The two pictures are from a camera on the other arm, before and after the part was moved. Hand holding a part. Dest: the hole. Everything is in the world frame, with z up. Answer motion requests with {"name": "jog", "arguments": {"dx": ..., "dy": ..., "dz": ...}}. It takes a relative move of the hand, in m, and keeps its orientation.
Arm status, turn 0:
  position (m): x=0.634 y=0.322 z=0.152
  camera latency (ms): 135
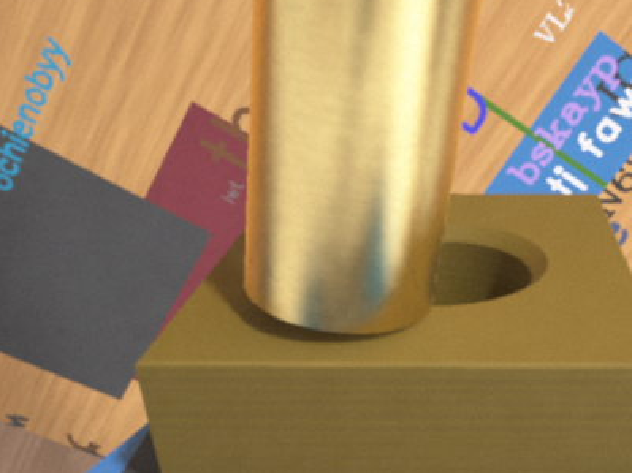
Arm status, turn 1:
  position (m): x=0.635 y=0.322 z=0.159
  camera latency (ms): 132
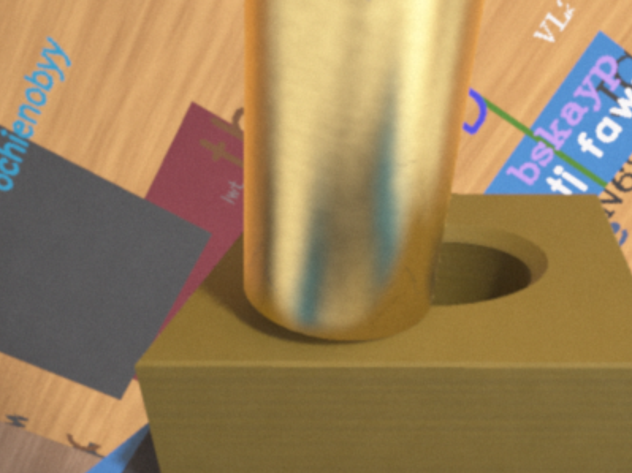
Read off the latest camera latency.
132 ms

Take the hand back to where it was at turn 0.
{"name": "jog", "arguments": {"dx": -0.001, "dy": 0.000, "dz": -0.007}}
